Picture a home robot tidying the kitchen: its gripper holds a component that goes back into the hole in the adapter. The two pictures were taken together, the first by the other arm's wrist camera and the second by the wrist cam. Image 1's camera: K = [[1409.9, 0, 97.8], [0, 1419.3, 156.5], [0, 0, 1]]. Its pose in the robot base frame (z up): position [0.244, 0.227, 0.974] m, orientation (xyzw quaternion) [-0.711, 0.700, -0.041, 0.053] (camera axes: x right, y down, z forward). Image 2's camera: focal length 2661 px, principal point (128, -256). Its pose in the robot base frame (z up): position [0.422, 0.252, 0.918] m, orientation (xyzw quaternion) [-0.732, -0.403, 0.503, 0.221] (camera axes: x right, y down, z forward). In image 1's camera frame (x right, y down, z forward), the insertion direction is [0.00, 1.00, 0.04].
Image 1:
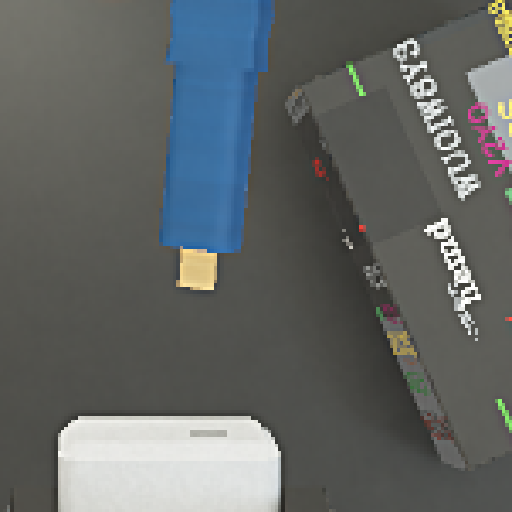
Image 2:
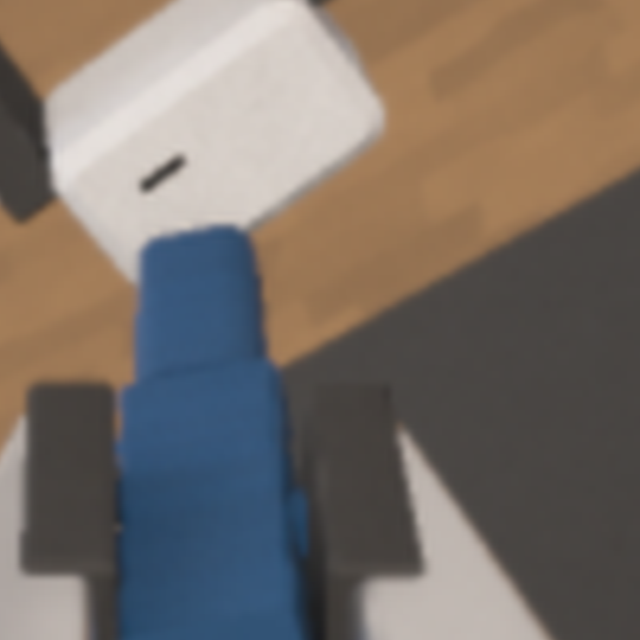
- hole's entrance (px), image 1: (208, 433)
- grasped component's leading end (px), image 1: (196, 287)
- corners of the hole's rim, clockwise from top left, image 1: (189, 432), (227, 432), (228, 434), (190, 434)
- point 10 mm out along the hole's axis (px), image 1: (209, 349)
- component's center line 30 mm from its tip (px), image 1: (220, 32)
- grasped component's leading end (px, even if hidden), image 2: (198, 246)
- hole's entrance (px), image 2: (162, 173)
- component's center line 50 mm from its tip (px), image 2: (213, 620)
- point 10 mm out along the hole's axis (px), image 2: (174, 222)
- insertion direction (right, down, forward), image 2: [-0.08, -0.23, 0.97]
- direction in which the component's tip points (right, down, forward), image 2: [0.01, -0.25, 0.97]
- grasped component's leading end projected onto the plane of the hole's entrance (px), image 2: (176, 160)
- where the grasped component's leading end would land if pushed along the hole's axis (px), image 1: (195, 434)
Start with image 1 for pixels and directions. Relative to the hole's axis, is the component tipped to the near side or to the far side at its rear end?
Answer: near side
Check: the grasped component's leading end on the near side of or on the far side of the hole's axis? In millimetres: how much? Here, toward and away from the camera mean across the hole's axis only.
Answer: 0 mm
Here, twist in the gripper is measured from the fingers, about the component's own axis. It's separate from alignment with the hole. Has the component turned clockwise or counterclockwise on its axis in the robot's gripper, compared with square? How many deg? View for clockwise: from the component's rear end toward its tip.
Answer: Hard to tell from this view: somewhere between 7.0 deg counterclockwise and 40.0 deg counterclockwise. A closer look or another angle would help.
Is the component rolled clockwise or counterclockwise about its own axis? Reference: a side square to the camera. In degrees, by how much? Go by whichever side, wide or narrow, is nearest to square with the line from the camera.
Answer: Can't tell exactly from this view: somewhere between 31.0 deg clockwise and 15.0 deg counterclockwise. A closer look or another angle would help.
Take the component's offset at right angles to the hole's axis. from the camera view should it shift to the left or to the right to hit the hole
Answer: to the right
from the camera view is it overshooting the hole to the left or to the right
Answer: to the left
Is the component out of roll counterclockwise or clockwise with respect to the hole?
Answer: clockwise
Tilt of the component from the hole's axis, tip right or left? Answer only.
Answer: left
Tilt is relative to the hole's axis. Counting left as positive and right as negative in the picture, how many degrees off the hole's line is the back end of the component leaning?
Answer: -5.2°
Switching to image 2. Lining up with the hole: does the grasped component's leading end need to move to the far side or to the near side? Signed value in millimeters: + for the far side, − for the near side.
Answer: 1
